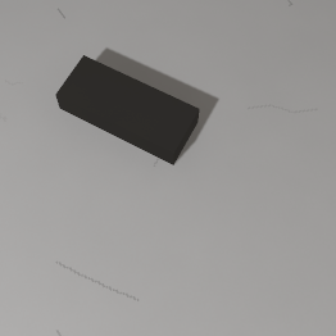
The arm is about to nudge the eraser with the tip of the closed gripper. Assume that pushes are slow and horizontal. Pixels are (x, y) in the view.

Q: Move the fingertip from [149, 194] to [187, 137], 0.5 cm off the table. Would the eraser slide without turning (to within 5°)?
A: No

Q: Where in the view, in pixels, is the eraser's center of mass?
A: [127, 108]
